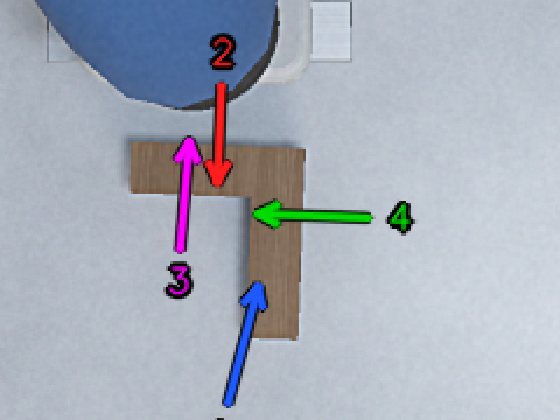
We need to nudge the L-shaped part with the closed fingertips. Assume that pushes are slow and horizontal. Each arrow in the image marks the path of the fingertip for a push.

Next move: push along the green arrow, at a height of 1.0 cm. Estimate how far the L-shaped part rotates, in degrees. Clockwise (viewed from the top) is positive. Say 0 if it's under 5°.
0
